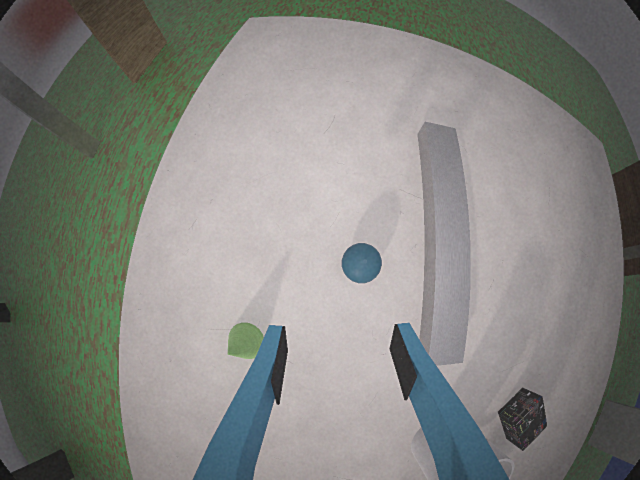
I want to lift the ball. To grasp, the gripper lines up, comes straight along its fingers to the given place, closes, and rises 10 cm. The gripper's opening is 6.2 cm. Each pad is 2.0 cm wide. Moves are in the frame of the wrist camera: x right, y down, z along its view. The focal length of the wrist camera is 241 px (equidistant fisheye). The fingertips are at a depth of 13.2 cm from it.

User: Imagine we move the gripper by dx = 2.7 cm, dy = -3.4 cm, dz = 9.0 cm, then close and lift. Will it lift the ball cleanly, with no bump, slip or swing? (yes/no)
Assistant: yes

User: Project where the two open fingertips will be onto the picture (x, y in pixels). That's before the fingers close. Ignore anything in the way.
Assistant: (328, 265) and (393, 265)

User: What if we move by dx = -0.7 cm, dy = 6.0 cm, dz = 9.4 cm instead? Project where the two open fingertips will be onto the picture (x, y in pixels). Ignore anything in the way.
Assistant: (294, 355) and (355, 355)
